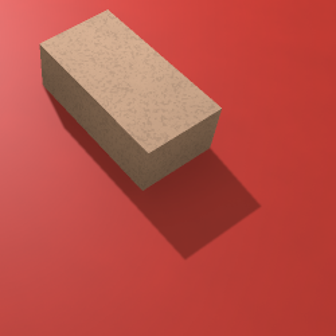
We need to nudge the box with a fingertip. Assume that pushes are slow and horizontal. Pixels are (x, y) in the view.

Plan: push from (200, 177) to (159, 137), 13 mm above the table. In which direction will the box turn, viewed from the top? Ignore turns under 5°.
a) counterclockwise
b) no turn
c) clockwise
b
